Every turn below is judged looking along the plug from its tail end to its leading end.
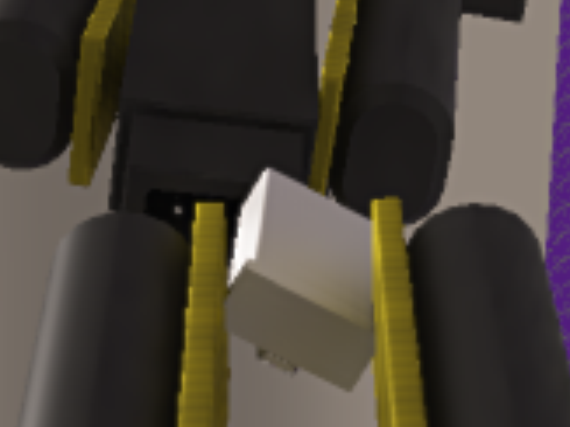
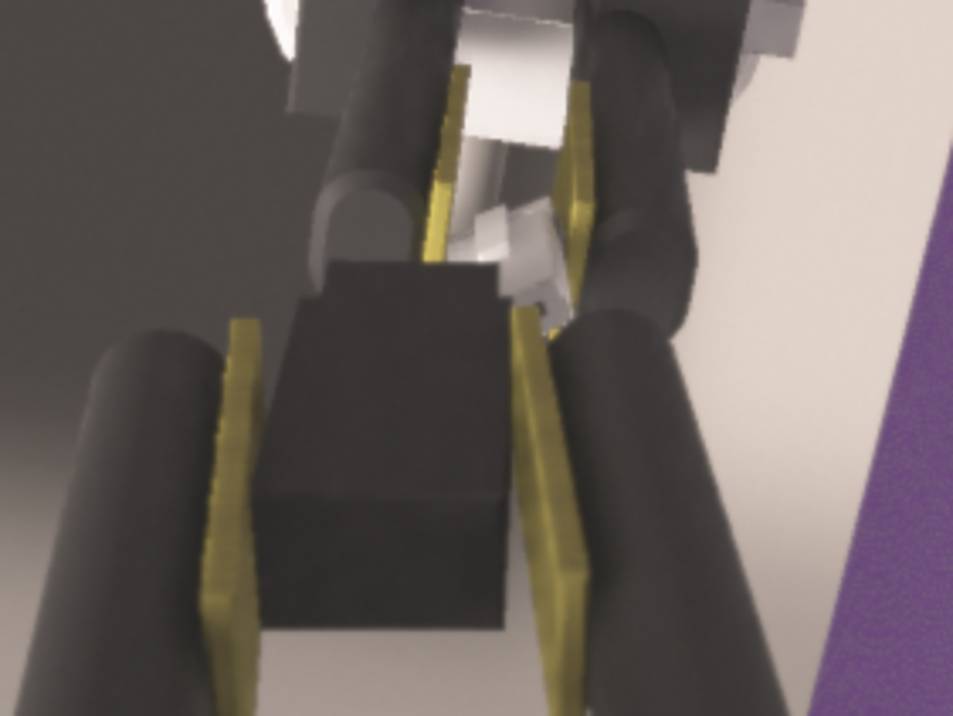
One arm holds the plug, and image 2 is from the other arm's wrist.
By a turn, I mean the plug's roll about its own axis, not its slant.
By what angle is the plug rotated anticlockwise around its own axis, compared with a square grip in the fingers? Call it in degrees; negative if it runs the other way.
-30.4
